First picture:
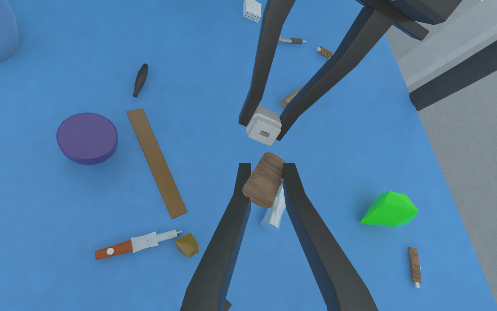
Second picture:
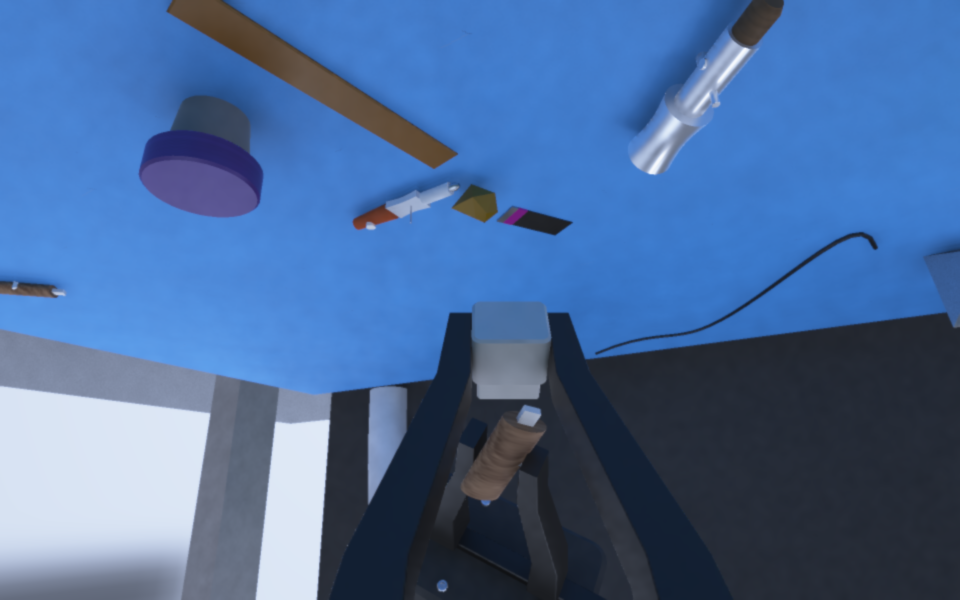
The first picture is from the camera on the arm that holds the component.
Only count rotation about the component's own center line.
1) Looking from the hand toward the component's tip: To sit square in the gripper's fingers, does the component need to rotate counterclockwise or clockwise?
counterclockwise
